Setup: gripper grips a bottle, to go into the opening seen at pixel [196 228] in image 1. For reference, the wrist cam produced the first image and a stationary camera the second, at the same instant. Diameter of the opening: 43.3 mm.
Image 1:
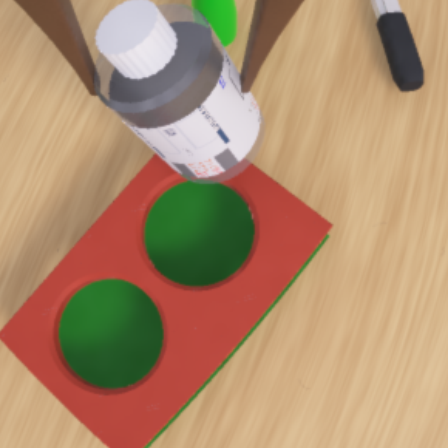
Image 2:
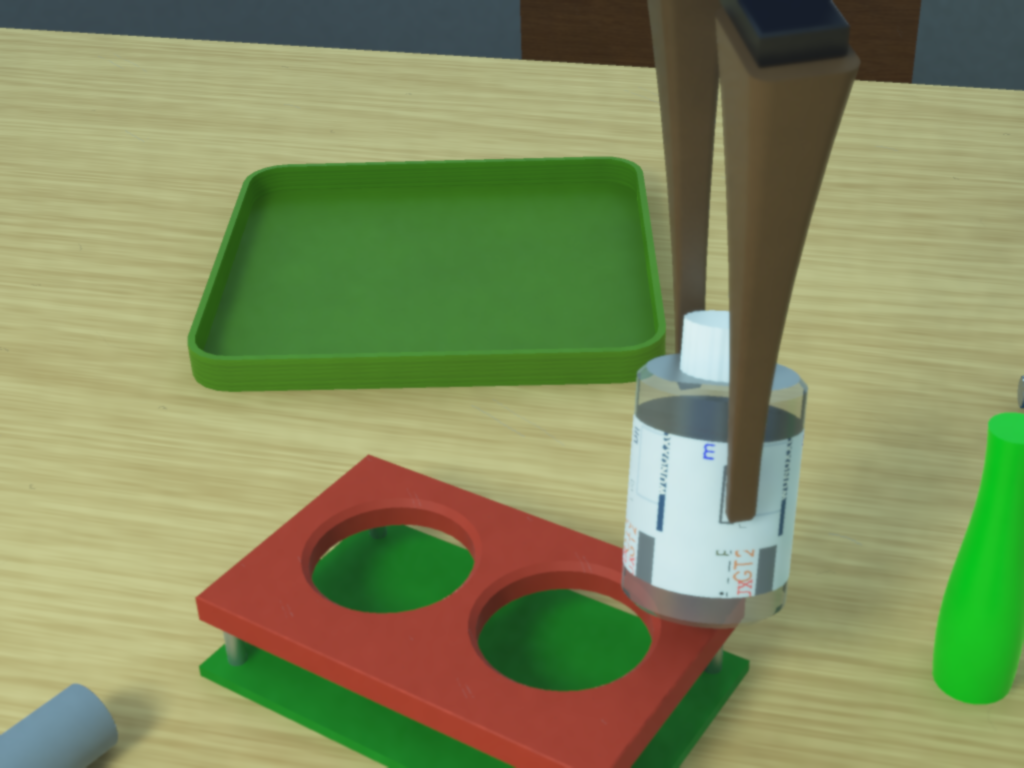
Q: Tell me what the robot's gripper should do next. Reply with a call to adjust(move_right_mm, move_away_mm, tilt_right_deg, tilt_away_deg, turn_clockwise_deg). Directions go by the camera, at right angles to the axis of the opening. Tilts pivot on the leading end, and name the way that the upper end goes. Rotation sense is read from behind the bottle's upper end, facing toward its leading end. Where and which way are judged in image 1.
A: adjust(-16.3, -28.8, 15, -11, 0)
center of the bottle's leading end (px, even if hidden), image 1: [216, 137]
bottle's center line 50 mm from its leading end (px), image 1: [155, 61]
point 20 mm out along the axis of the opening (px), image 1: [191, 216]
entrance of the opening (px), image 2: [564, 622]
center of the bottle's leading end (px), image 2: [702, 597]
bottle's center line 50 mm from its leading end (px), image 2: [720, 394]
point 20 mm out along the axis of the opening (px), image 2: [563, 558]
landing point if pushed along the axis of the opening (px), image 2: [700, 631]
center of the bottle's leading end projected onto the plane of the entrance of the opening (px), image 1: [218, 147]
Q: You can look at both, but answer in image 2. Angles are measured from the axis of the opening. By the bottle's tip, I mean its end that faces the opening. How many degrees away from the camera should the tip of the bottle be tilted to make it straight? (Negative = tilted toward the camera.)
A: 18°
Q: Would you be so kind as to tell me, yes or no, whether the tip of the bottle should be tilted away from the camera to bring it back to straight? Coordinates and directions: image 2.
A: Yes
